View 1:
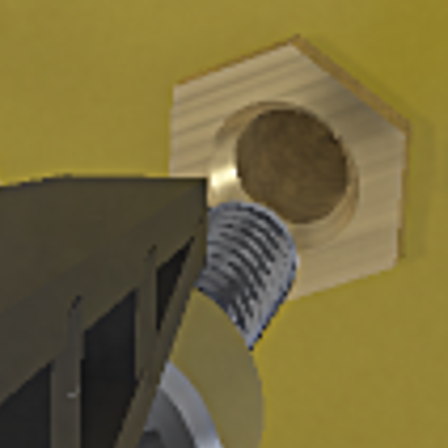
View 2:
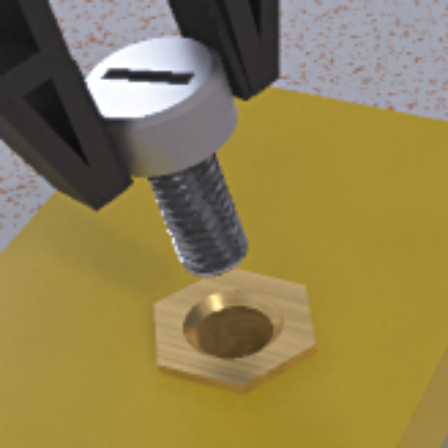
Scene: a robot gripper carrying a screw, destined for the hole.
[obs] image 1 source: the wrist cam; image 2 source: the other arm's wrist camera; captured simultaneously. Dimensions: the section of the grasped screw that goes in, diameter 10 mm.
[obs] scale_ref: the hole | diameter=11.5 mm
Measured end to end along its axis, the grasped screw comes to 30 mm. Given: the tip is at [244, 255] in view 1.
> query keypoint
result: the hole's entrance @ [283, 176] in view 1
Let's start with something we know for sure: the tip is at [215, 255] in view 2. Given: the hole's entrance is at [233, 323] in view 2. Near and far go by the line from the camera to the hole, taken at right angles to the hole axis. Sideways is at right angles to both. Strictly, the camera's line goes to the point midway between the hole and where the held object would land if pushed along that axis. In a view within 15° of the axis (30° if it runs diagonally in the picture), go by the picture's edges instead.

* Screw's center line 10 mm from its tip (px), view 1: [198, 315]
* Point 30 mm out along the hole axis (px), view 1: [109, 398]
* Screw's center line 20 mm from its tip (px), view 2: [172, 142]
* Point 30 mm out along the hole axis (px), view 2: [209, 156]
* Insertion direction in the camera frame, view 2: [0.03, 0.69, 0.72]
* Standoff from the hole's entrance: 12.0 mm
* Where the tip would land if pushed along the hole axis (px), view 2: [225, 317]
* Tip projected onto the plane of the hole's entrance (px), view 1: [302, 178]
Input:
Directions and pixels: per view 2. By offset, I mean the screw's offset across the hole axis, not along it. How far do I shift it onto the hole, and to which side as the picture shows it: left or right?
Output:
1.1 mm to the right
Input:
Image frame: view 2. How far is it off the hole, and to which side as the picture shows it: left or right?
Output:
1.1 mm to the left
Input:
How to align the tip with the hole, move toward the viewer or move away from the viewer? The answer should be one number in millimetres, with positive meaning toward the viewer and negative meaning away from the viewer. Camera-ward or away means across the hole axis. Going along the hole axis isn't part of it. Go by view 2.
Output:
1.5
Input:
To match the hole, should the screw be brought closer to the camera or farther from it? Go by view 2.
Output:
Closer
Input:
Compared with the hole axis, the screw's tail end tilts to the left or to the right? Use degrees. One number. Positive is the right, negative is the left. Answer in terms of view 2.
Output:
-10
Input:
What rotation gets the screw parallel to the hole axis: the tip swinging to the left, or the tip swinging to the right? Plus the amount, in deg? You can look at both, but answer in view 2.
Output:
Left, 10 deg
